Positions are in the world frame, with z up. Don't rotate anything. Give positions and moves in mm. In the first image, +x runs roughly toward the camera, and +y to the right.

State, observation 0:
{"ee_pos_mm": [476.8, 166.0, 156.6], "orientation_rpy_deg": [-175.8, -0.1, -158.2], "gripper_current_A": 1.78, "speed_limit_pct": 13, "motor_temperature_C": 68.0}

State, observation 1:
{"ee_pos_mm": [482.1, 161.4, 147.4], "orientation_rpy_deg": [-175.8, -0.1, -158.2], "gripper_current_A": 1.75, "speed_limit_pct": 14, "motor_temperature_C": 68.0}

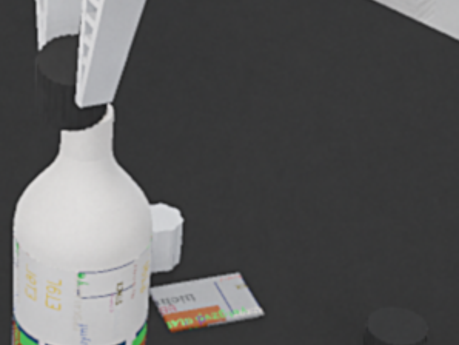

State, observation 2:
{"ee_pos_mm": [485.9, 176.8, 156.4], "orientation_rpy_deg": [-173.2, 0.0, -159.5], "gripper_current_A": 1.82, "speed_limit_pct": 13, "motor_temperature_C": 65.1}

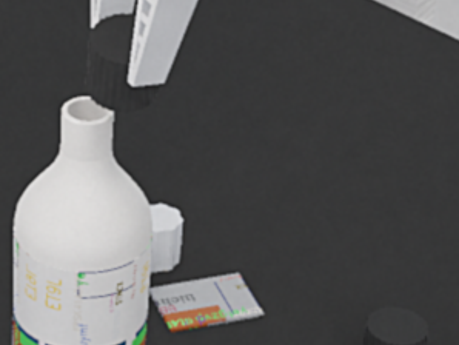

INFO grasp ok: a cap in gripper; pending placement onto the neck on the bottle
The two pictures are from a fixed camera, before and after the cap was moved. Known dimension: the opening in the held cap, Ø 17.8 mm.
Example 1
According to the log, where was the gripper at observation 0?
[476.8, 166.0, 156.6]
